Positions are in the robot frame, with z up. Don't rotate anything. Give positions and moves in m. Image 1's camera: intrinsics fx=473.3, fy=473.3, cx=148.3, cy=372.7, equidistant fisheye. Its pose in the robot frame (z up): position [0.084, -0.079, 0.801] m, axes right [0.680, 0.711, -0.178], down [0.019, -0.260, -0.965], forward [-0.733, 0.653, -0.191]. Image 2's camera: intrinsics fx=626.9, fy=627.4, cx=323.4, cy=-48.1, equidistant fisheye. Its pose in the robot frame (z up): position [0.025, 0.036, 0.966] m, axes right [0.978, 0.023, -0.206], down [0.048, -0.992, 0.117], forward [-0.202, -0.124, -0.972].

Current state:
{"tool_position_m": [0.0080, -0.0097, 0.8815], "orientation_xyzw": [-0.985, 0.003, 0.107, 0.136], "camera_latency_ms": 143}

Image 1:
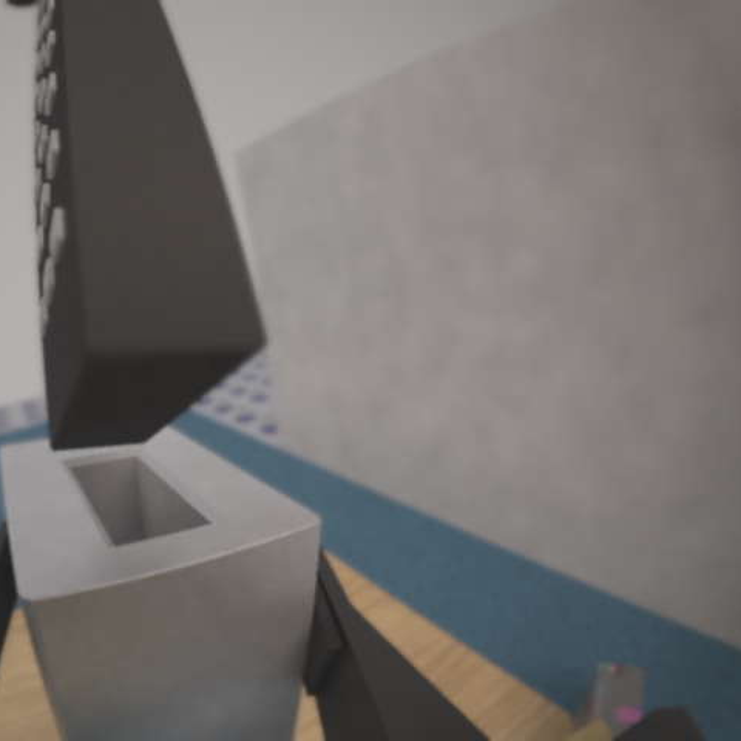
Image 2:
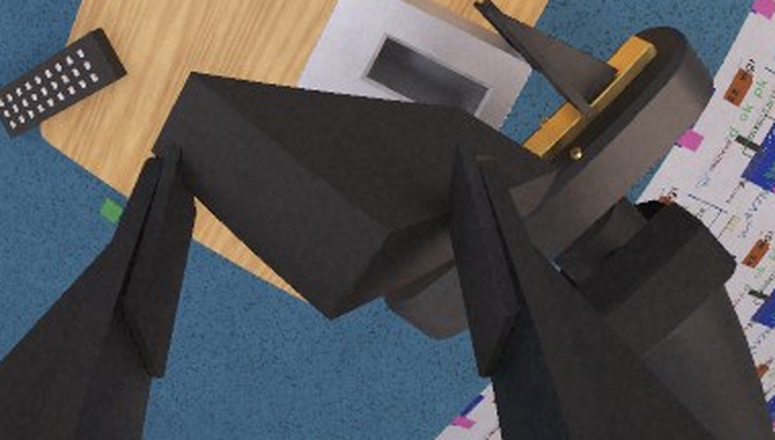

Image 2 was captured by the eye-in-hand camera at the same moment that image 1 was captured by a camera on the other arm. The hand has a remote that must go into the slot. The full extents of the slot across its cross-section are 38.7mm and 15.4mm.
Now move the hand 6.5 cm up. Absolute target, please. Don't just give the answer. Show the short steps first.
Now at [0.0080, -0.0097, 0.8815]
Move by [0.0000, 0.0000, 0.0650]
x: 0.0080 + 0.0000 = 0.0080
y: -0.0097 + 0.0000 = -0.0097
z: 0.8815 + 0.0650 = 0.9465
Final answer: [0.0080, -0.0097, 0.9465]
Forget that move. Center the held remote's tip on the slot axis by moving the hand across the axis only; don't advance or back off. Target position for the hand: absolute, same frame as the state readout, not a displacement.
[-0.0152, 0.0080, 0.8807]
